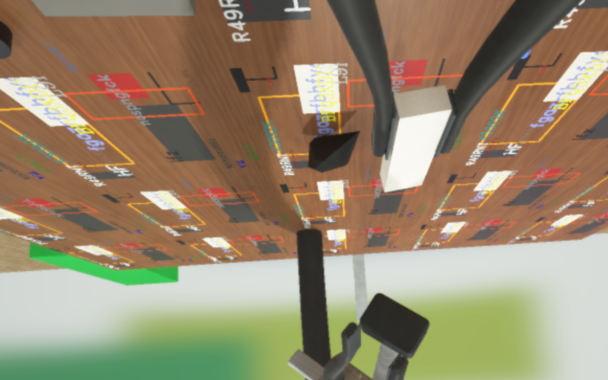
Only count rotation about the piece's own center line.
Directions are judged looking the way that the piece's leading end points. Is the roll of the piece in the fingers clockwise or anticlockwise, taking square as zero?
Anticlockwise

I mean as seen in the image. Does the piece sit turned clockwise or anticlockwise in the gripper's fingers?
Anticlockwise
